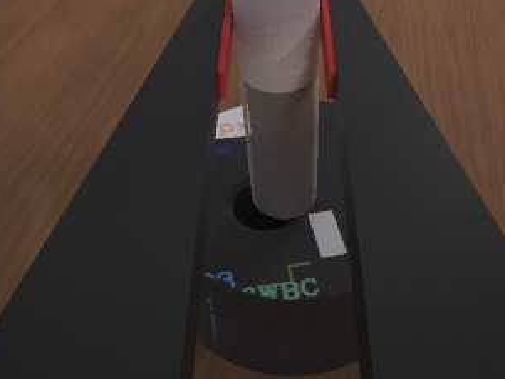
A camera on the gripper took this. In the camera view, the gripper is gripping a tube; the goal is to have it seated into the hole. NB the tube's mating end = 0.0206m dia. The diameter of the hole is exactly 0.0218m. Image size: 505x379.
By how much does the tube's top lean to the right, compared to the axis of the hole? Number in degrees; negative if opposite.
-2
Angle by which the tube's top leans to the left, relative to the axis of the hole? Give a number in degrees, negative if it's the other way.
2
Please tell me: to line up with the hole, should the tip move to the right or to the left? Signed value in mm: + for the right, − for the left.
-6.2
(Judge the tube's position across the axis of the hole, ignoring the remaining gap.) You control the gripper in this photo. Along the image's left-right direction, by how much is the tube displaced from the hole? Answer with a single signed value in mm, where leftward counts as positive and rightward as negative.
-6.2 mm
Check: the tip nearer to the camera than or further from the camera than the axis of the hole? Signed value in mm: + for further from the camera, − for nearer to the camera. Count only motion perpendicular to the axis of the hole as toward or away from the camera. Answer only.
-0.2
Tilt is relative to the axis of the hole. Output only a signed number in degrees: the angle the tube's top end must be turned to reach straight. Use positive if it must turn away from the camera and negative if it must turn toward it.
7
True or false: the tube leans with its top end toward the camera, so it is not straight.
True
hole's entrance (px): [265, 202]
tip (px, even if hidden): [284, 194]
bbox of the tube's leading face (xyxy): [255, 172, 313, 217]
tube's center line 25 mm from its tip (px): [282, 150]
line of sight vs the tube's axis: 33°
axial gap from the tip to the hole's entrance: 4.7 mm
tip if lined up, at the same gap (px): [264, 193]
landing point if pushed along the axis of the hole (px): [284, 203]
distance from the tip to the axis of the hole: 6.2 mm
